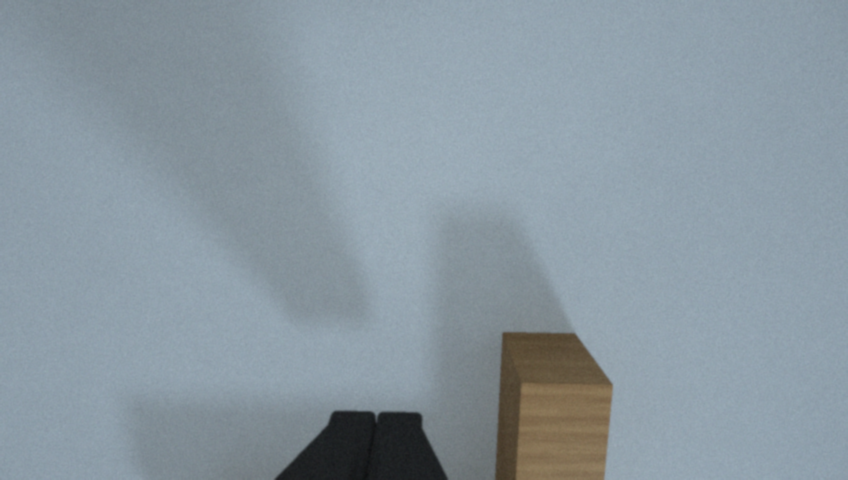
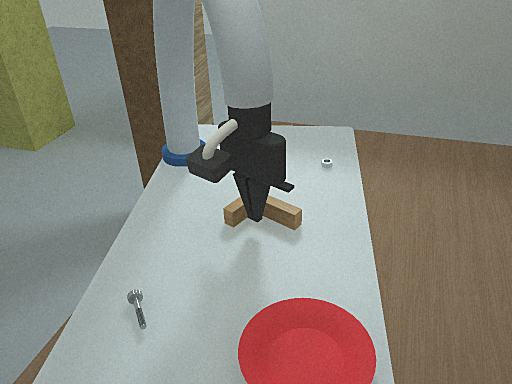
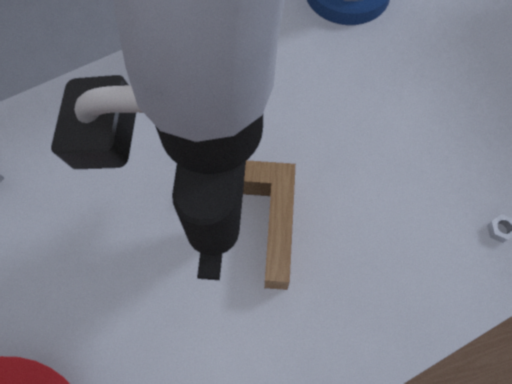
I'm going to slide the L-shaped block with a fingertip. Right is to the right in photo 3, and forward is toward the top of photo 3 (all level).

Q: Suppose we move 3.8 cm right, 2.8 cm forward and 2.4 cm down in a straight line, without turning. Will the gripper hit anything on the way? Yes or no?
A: Yes
